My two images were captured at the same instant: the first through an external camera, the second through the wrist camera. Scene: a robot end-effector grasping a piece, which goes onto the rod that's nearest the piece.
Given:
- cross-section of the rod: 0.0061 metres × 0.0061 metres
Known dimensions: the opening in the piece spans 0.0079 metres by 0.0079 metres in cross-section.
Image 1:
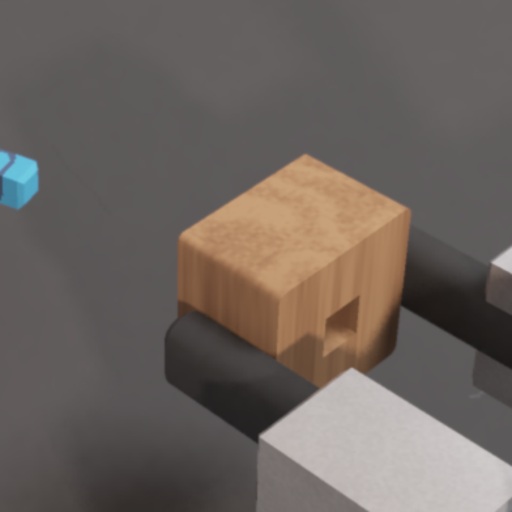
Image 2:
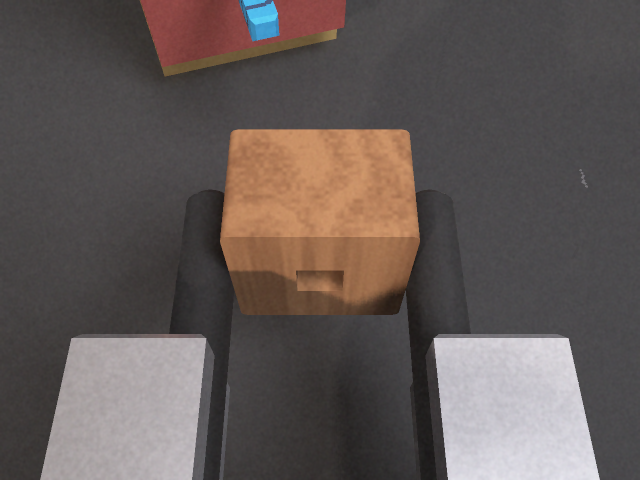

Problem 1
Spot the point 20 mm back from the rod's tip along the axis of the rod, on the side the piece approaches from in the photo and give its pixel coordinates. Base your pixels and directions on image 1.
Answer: (134, 224)
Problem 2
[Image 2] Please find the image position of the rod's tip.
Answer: (265, 30)
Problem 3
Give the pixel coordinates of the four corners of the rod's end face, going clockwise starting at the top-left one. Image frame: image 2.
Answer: (255, 24), (275, 20), (276, 36), (256, 40)
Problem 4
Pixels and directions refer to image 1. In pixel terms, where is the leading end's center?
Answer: (241, 266)
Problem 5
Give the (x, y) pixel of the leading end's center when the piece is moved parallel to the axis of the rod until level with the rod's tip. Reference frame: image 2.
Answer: (266, 32)
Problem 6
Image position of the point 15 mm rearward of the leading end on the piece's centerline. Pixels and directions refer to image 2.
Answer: (319, 251)
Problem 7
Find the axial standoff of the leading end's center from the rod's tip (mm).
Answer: 40
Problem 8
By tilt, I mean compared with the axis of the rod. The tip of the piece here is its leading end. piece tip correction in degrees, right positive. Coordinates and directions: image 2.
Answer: -16.1
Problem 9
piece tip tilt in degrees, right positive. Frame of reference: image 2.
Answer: 16.1
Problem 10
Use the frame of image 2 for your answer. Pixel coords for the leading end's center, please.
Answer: (319, 181)
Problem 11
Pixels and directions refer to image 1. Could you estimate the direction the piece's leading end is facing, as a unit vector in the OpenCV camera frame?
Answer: [-0.67, -0.45, 0.60]
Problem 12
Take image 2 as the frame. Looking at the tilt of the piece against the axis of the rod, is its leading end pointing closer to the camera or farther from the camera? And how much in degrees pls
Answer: 6.4 degrees farther
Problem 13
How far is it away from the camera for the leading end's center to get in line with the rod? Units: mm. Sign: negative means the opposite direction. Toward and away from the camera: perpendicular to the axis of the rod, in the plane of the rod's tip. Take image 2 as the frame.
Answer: 0
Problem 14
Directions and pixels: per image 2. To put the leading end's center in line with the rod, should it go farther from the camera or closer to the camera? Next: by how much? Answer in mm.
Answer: 0 mm
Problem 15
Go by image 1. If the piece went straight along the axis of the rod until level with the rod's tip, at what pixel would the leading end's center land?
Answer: (31, 189)
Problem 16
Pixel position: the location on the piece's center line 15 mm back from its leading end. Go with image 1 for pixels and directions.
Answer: (312, 309)
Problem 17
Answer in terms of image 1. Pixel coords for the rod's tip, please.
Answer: (30, 187)
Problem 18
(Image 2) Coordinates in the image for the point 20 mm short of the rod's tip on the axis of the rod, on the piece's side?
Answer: (291, 100)
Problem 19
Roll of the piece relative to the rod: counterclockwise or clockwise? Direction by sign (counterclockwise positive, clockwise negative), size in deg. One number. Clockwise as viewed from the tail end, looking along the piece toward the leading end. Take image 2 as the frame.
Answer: 0.0
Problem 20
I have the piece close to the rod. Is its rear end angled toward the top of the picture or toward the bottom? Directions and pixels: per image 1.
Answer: Bottom
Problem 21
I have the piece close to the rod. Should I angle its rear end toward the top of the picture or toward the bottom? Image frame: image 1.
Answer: Top
